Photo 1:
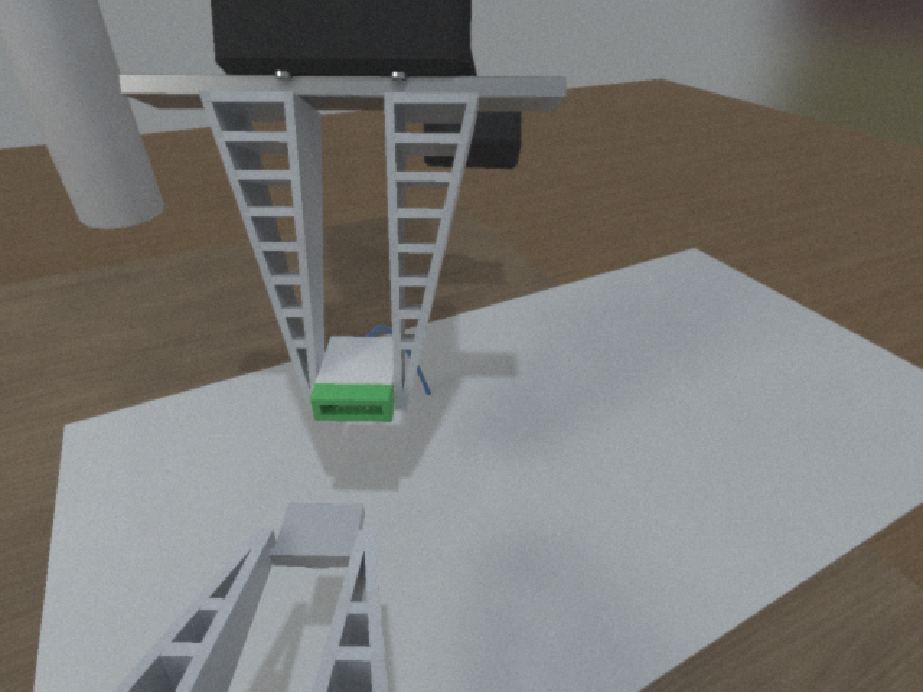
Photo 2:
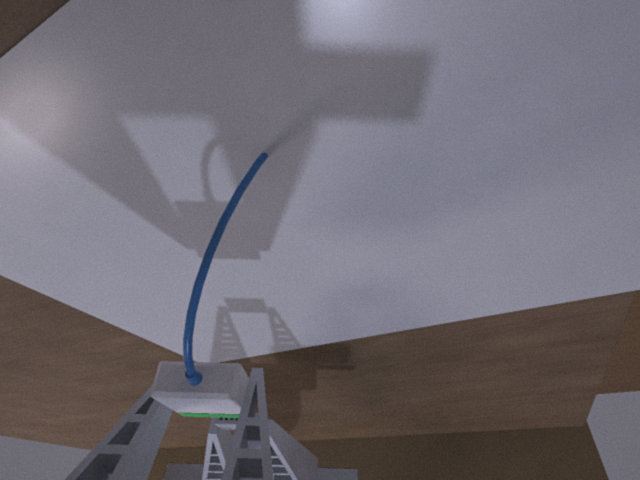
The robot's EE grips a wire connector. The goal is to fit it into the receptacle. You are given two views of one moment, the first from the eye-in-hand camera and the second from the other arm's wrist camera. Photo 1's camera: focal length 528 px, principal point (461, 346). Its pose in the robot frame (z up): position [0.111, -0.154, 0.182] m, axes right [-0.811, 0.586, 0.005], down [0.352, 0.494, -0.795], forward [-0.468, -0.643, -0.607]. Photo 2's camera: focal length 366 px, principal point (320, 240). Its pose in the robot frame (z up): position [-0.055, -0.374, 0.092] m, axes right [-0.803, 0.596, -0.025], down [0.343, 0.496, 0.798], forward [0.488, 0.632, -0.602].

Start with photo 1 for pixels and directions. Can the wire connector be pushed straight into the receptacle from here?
Yes. It's lined up and straight, so push it straight in.
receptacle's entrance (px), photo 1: (351, 411)
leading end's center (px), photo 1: (327, 508)
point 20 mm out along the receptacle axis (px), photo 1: (339, 459)
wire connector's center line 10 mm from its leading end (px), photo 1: (319, 541)
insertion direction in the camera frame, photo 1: [0.02, -0.63, 0.77]
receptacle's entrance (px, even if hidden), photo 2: (219, 402)
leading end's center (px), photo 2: (237, 418)
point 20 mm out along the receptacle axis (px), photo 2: (230, 411)
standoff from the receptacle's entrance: 37 mm
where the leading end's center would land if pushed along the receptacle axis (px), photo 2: (219, 402)
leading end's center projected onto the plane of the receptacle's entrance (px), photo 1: (351, 411)
